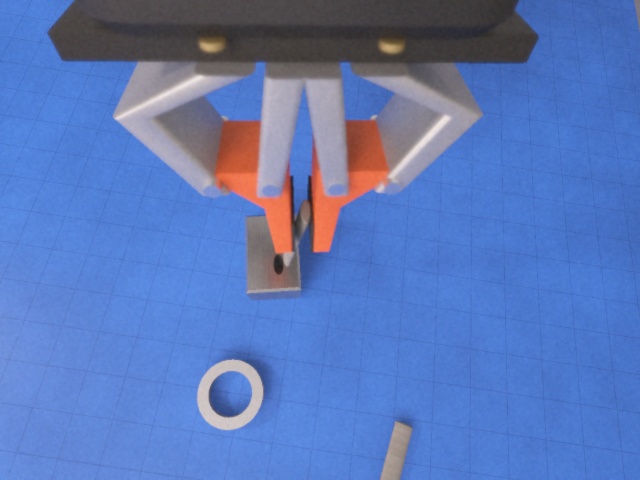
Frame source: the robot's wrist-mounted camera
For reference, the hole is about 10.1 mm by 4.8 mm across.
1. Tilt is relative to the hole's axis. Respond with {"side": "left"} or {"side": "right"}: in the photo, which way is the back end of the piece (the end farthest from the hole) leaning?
{"side": "right"}
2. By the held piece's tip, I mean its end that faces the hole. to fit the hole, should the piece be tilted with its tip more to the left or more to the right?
right
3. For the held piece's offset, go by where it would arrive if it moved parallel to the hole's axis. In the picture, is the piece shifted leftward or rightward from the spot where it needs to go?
It's shifted rightward.
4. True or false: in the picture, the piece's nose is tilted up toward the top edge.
False
